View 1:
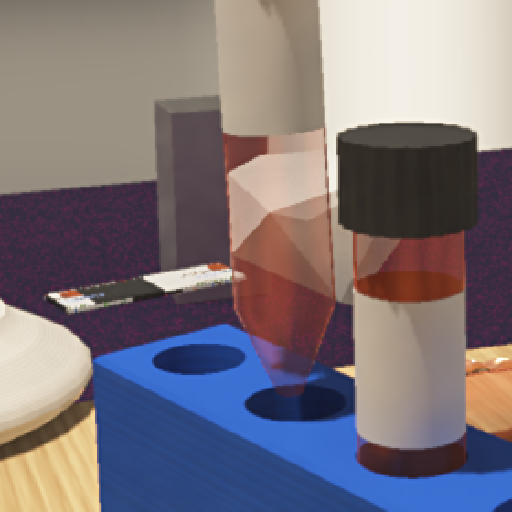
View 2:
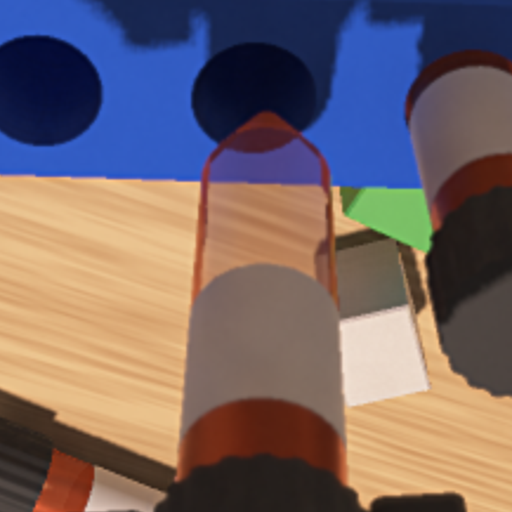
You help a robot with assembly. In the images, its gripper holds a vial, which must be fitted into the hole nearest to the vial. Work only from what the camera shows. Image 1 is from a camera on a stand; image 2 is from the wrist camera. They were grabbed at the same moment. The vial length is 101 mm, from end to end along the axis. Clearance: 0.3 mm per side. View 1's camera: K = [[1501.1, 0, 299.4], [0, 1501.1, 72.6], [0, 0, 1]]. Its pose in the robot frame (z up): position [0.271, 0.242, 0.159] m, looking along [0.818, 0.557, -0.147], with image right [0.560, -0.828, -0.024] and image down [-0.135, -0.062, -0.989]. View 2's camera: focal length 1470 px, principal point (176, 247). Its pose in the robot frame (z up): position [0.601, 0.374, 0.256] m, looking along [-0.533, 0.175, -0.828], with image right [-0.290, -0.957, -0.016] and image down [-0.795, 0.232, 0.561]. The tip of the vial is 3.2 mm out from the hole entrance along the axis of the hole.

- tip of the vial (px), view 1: (290, 392)

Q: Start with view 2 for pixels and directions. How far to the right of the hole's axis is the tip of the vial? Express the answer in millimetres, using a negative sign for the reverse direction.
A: 1.7
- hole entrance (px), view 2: (253, 99)
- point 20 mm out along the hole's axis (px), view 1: (292, 300)

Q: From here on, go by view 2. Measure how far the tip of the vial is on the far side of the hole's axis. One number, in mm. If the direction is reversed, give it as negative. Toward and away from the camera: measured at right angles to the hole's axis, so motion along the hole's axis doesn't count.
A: 3.0

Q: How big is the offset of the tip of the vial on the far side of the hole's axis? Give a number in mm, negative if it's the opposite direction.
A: 3.0
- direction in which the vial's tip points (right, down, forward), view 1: [0.06, 0.99, 0.12]
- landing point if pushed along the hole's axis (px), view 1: (290, 409)
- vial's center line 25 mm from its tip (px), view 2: (265, 214)

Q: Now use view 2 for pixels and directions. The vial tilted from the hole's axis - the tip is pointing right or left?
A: right

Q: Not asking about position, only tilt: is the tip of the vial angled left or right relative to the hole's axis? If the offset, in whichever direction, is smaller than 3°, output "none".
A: none
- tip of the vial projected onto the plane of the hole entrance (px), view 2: (266, 115)
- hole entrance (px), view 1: (295, 402)

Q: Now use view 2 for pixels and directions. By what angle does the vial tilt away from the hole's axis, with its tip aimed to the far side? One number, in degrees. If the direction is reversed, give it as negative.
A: 0
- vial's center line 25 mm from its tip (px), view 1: (282, 261)
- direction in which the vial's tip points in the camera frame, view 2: [0.06, -0.57, 0.82]
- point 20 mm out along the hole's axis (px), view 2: (257, 166)
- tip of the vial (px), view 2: (266, 125)
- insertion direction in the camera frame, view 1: [0.02, 0.99, 0.15]

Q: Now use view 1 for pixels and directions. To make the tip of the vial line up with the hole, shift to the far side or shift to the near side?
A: far side

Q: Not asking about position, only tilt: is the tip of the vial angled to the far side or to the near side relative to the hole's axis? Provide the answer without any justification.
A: near side

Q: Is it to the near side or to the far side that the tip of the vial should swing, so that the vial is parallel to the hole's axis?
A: far side
